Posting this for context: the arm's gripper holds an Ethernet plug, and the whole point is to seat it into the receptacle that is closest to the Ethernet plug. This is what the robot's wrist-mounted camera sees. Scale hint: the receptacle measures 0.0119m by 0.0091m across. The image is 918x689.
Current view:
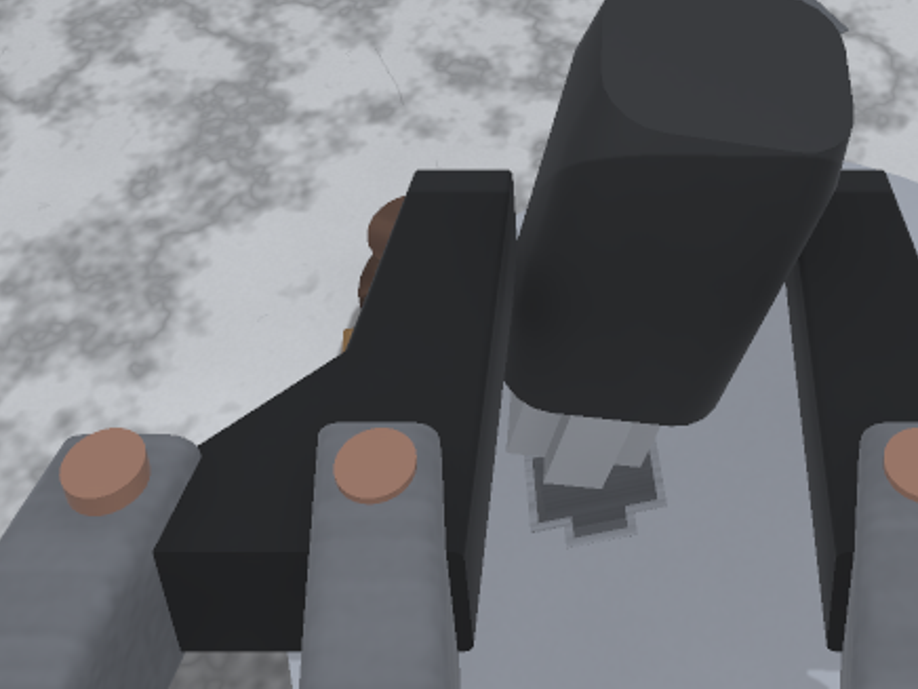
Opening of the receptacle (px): (593,478)
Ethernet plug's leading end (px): (574,424)
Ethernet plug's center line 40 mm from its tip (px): (689,150)
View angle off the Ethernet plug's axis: 28 degrees
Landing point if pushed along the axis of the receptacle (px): (601,550)
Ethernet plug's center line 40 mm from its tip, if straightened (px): (506,105)
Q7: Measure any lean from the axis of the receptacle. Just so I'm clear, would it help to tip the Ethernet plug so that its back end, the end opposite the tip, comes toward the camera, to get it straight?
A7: No
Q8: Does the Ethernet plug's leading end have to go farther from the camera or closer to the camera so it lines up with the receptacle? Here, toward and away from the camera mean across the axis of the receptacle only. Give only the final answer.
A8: Farther
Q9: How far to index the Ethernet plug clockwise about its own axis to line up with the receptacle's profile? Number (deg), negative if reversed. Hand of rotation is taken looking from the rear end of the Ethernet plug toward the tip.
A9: -8
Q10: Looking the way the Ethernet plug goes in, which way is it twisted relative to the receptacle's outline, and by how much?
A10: Clockwise, 8°
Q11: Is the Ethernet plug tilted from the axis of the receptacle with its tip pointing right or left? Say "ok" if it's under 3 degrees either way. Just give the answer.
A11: Left
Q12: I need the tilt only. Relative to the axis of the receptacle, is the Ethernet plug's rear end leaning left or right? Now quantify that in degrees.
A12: Right, 17 degrees
